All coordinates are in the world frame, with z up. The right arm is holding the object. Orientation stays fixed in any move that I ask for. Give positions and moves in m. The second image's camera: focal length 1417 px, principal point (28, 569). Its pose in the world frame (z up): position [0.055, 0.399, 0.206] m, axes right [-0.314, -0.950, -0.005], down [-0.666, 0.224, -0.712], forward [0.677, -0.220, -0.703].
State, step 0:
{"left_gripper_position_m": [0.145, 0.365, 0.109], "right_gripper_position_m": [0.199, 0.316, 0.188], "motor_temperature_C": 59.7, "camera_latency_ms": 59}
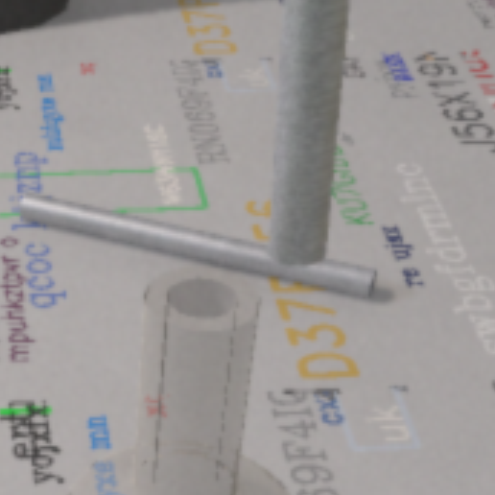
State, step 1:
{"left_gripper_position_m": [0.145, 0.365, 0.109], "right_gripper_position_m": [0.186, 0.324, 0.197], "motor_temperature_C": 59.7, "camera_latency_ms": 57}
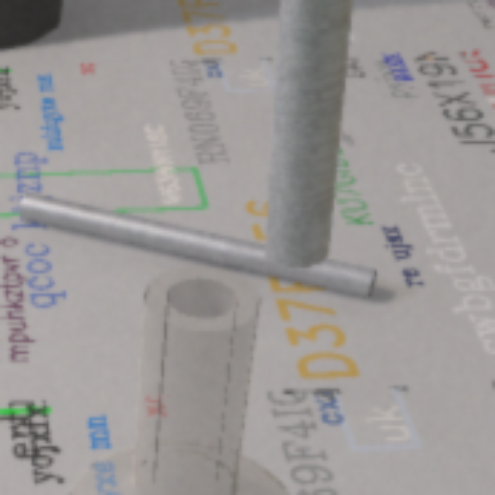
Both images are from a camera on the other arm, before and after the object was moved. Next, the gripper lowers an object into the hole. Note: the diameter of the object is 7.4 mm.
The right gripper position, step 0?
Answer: [0.199, 0.316, 0.188]
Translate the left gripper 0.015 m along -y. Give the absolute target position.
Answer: [0.145, 0.350, 0.109]
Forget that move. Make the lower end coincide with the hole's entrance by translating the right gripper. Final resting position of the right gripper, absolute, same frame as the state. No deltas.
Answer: [0.194, 0.332, 0.187]
